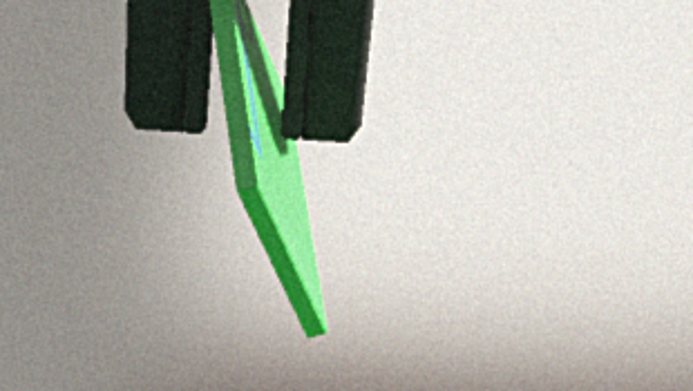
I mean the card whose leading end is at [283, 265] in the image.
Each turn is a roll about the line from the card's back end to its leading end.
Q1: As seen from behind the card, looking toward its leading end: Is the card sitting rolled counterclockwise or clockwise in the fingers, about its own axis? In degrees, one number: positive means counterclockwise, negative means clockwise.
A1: -19
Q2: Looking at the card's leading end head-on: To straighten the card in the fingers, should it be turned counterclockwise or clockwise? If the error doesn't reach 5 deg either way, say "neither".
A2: Clockwise
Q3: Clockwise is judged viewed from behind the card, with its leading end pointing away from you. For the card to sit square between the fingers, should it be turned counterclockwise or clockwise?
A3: Counterclockwise
